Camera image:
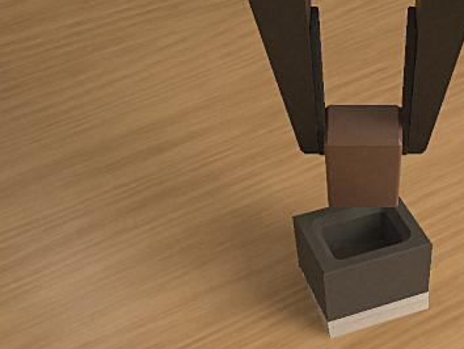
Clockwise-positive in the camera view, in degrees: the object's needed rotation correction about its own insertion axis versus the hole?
-22°

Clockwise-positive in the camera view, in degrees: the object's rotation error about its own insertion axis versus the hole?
22°

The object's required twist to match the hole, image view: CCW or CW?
CCW

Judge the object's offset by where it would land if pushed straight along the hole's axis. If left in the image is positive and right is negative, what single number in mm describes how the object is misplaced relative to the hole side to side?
-0.8 mm

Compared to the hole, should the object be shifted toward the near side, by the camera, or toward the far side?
Toward the near side, 4.4 mm.

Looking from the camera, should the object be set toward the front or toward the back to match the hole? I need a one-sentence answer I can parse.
It should be set toward the front.

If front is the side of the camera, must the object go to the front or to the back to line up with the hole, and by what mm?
To the front, 4.4 mm.

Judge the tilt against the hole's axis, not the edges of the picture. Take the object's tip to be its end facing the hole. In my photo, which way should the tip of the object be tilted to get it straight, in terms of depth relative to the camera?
Toward the camera
